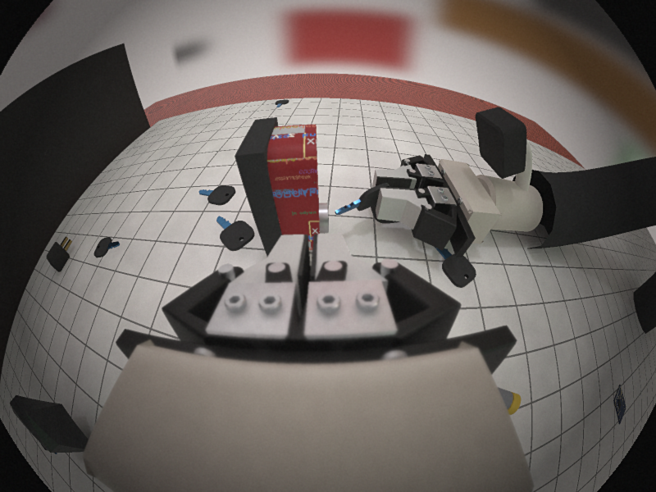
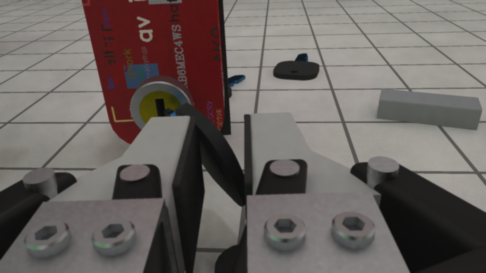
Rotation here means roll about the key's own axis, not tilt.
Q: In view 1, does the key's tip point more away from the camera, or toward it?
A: Toward

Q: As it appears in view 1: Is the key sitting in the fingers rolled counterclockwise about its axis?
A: No

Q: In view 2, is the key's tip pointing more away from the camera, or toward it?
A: Away
